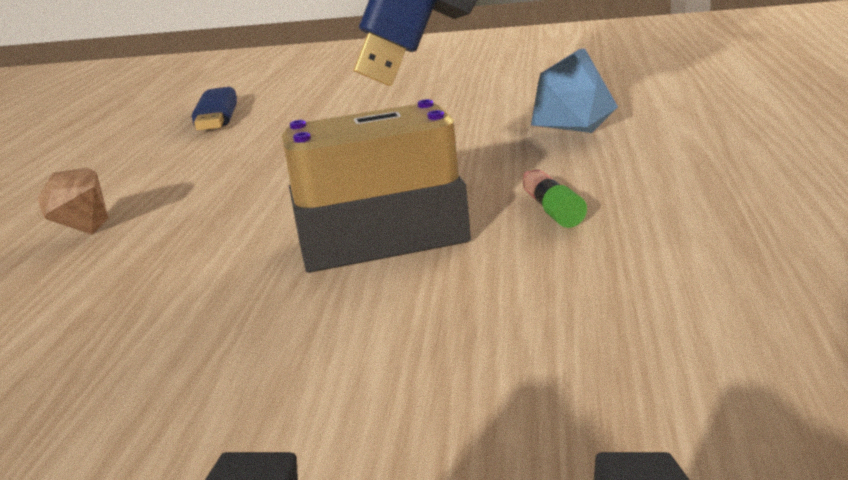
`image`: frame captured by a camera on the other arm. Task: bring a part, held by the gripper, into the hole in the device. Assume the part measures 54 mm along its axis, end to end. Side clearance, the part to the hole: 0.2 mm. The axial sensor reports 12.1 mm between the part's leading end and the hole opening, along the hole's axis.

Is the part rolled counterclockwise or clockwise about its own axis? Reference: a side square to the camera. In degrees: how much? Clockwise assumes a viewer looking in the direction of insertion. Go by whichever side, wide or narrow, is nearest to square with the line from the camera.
7° counterclockwise
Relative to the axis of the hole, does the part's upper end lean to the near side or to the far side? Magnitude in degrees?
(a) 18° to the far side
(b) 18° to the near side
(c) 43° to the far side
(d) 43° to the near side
a
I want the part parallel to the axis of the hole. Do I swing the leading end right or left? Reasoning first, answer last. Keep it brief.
Leading end at [372, 78]
20 mm back along its center line: [396, 15]
If it were straight, that would be at [363, 10]
The difference has a component of 33.1 px right
At about 3.42 px/mm, that's 33.1 / 3.42 = 9.7 mm
Its upper end leans asin(9.7 / 20) = 29° that way, so its leading end points left
Final answer: right
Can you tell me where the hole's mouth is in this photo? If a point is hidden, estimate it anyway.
[377, 117]
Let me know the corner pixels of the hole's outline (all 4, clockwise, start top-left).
[356, 118], [395, 112], [398, 116], [358, 123]
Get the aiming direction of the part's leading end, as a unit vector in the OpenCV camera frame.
[-0.37, 0.92, 0.09]
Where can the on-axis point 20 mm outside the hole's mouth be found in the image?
[368, 52]
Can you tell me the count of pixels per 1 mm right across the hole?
3.3
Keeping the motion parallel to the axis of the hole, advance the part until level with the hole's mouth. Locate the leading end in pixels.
[377, 117]
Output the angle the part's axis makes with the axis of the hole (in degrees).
34
